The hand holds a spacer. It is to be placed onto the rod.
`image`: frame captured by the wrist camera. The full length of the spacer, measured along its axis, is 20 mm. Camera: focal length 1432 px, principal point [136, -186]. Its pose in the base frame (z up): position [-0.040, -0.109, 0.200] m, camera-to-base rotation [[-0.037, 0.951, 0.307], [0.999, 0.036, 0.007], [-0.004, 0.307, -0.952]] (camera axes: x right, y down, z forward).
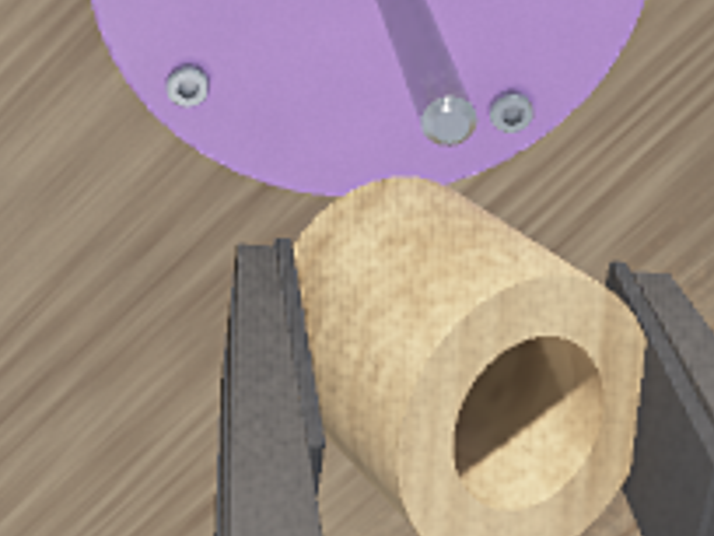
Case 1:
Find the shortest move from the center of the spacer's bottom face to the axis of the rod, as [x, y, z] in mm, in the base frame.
[3.3, 13.7, 0.0]
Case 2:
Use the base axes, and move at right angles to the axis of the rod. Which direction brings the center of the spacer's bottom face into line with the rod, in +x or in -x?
+x
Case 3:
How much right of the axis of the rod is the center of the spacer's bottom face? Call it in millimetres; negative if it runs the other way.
-11.6
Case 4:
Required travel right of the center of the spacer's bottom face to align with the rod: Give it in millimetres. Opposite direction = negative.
11.6
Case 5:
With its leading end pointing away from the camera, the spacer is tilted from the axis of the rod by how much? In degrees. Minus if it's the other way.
2
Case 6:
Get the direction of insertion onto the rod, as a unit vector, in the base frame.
[0.00, 0.00, -1.00]
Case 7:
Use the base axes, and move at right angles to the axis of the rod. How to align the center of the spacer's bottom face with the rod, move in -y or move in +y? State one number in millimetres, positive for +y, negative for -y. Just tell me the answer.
13.7
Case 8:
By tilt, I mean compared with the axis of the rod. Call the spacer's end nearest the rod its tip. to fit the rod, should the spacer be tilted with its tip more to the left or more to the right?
right
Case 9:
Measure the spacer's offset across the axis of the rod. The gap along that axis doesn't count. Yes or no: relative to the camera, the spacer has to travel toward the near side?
No
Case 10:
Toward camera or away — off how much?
8.0 mm toward the camera.
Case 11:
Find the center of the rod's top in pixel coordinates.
[451, 126]
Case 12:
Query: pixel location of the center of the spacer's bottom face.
[383, 301]
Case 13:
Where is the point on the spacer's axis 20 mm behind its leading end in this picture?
[526, 420]
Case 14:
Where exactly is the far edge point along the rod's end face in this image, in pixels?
[455, 141]
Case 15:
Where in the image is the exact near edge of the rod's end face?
[446, 111]
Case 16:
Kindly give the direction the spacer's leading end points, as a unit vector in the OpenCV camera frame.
[-0.38, -0.13, 0.92]
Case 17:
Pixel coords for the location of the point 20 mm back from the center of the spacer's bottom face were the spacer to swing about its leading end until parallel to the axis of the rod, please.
[426, 472]
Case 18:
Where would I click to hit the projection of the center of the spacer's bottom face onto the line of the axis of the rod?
[535, 338]
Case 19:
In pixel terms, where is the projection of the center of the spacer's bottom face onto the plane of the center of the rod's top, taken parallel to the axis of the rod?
[331, 96]
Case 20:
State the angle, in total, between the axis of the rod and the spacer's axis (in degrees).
24 deg
